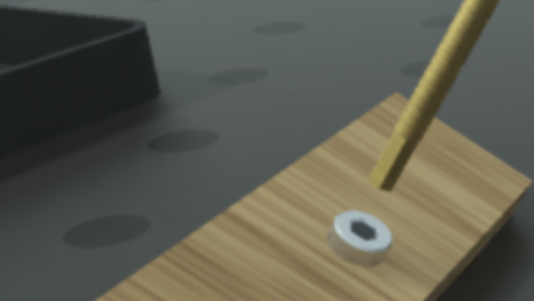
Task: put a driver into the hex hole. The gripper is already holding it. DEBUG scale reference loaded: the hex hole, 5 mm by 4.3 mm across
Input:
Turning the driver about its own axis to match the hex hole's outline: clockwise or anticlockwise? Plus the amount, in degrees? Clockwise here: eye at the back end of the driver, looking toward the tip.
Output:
Hard to tell from this view: somewhere between 9° anticlockwise and 39° anticlockwise. A closer look or another angle would help.
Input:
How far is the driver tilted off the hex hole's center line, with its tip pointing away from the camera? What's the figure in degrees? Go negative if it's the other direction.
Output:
-7
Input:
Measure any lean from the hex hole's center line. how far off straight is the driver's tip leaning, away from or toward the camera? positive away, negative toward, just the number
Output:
-7°
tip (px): (380, 184)
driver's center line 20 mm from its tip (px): (437, 82)
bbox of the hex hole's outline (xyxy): [351, 220, 377, 239]
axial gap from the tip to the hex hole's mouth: 9 mm
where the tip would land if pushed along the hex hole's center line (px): (359, 225)
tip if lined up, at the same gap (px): (385, 188)
